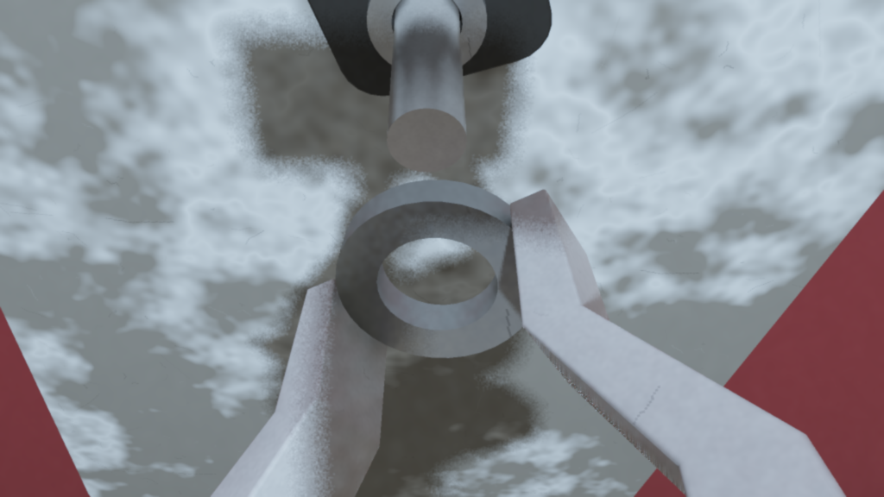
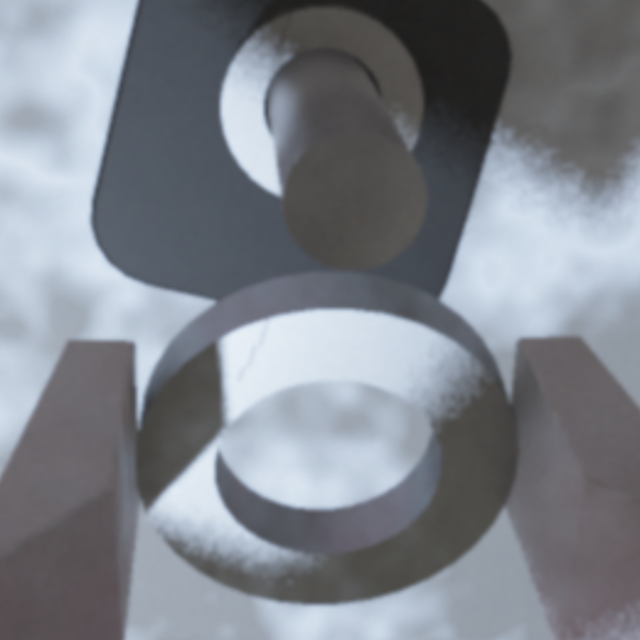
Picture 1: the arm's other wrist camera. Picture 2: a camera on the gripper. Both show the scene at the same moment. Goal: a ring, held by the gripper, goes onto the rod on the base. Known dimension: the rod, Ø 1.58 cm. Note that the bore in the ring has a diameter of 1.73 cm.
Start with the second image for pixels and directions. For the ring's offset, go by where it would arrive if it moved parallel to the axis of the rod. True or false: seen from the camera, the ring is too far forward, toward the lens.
False
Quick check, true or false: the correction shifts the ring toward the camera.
True
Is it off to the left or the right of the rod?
left
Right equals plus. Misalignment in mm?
-7.6 mm
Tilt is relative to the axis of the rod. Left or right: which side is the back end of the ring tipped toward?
Left
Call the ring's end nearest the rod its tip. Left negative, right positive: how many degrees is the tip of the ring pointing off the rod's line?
4°
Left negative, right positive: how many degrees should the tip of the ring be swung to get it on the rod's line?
-4°
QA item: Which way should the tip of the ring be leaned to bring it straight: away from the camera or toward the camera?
The tip should be leaned 9° away from the camera.
